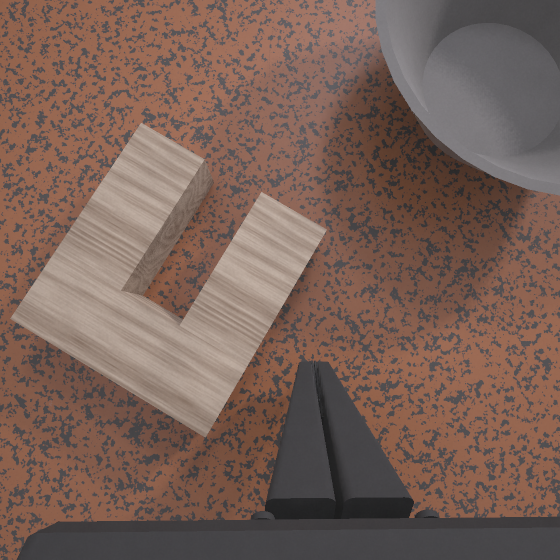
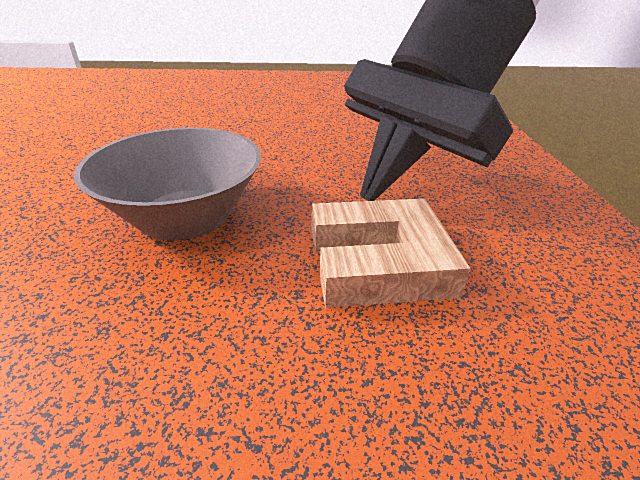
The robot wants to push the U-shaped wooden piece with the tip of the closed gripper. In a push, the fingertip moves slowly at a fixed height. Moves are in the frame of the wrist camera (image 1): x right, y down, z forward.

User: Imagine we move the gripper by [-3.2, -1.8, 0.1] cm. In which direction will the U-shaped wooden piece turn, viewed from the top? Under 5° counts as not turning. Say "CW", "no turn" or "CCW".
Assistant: no turn
